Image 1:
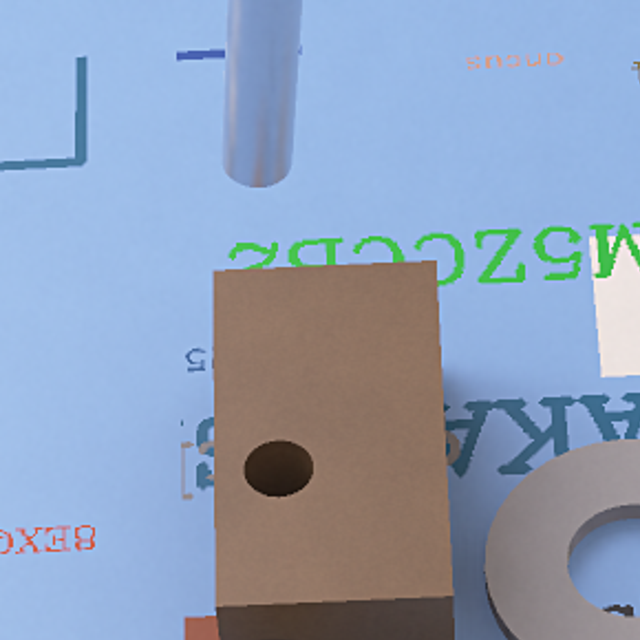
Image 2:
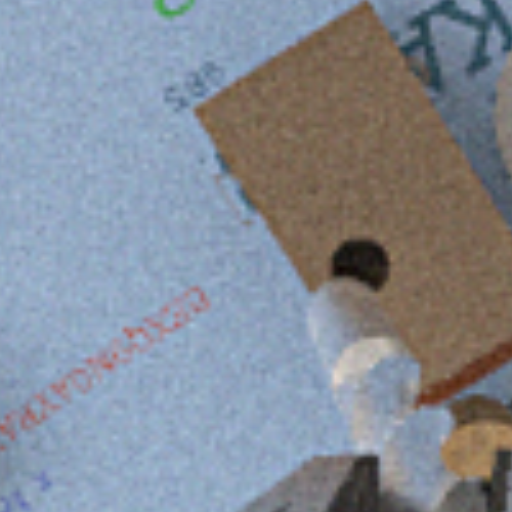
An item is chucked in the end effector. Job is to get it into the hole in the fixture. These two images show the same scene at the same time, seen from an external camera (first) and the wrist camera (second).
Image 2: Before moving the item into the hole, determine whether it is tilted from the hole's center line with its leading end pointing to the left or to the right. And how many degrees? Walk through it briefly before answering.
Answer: Leading end at (342,313)
50 mm back along its center line: (374,377)
If it were straight, that would be at (335,385)
The difference has a component of 38.9 px to the right
At about 7.83 px/mm, that's 38.9 / 7.83 = 5.0 mm
Its rear end leans asin(5.0 / 50) = 6° that way, so its leading end points to the left
Final answer: 6° left

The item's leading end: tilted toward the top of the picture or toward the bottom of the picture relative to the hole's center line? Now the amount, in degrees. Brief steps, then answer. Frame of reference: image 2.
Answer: Leading end at (342,313)
50 mm back along its center line: (374,377)
If it were straight, that would be at (335,385)
The difference has a component of 6.3 px toward the top of the picture
At about 7.63 px/mm, that's 6.3 / 7.63 = 0.8 mm
Its rear end leans asin(0.8 / 50) = 1° that way, so its leading end points toward the bottom of the picture
Final answer: 1° down

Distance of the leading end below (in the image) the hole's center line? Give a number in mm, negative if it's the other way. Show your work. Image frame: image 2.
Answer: Leading end at (342,313), hole at (359,267)
Gap along the axis ≈ 75.3 mm
Pushed straight in, it lands at (350,244)
Its miss has a component of 23.6 px toward the top of the picture
Scale that way ≈ 4.9 px/mm
Offset = 23.6 / 4.9 = 4.8 mm
Final answer: -4.8
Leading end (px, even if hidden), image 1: (256,164)
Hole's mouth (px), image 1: (278,468)
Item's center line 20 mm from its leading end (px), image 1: (260,82)
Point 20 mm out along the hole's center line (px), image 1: (272,399)
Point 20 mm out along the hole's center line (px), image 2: (358,283)
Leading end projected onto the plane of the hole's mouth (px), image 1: (283,445)
